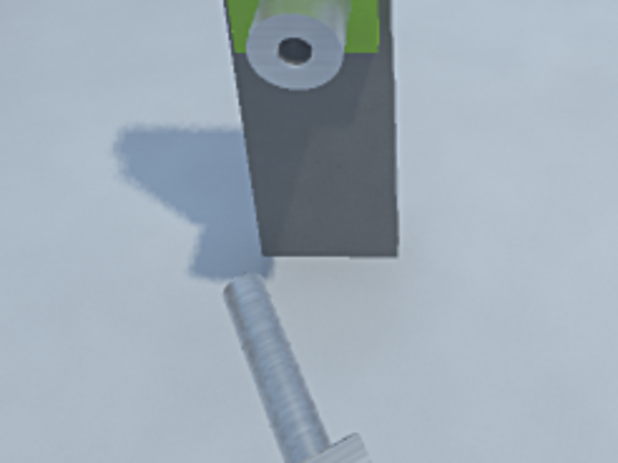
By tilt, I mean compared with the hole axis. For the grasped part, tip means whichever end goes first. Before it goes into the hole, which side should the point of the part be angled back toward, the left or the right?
It should be angled back toward the right.

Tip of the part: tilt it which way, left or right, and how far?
29.7° to the right
